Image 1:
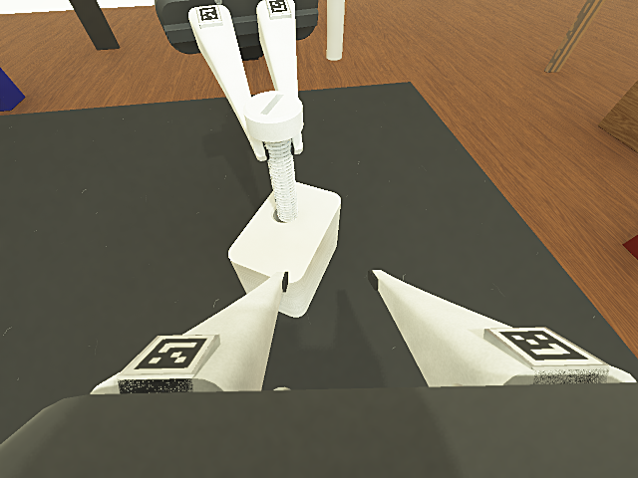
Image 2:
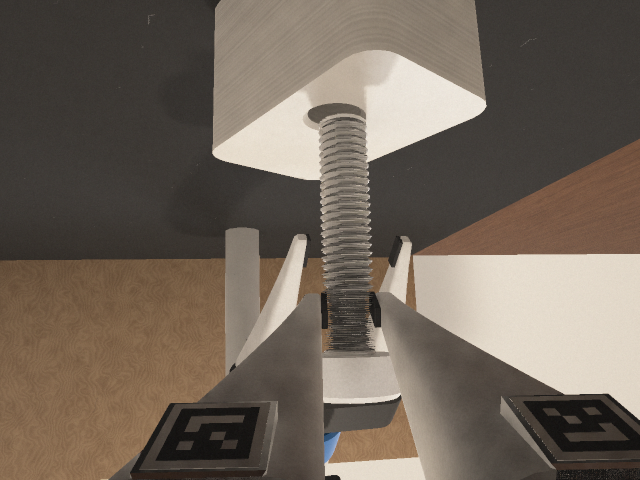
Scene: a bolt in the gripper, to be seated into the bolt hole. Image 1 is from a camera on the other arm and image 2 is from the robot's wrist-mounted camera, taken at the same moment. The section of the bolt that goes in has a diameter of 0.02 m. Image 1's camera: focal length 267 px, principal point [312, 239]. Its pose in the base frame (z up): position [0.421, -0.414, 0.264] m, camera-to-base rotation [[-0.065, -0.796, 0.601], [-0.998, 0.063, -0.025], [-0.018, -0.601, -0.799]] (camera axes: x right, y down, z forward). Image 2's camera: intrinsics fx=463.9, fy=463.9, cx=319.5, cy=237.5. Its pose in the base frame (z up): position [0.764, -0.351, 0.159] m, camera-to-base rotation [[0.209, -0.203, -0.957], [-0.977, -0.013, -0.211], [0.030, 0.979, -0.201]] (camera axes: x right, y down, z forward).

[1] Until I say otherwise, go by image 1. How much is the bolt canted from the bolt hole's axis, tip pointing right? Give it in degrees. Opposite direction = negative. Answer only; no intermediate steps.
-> 0
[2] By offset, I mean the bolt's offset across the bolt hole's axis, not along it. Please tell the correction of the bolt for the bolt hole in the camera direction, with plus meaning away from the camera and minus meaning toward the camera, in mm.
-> +3.3 mm
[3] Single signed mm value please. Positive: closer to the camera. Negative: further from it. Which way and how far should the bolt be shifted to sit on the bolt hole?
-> -3.3
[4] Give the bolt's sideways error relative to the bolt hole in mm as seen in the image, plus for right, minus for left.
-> +3.8 mm
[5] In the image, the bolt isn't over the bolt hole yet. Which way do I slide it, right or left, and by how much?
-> Left, 3.8 mm
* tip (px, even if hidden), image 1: [288, 214]
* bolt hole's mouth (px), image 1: [283, 213]
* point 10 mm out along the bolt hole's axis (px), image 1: [282, 205]
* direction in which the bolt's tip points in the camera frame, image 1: [0.02, 0.59, 0.81]
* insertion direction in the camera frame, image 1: [0.02, 0.60, 0.80]
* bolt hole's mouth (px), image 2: [334, 118]
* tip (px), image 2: [342, 123]
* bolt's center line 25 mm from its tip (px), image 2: [344, 182]
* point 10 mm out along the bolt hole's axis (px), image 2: [335, 141]
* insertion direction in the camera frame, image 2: [-0.03, -0.98, 0.20]
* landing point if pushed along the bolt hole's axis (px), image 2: [342, 122]
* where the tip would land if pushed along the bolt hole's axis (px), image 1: [288, 215]
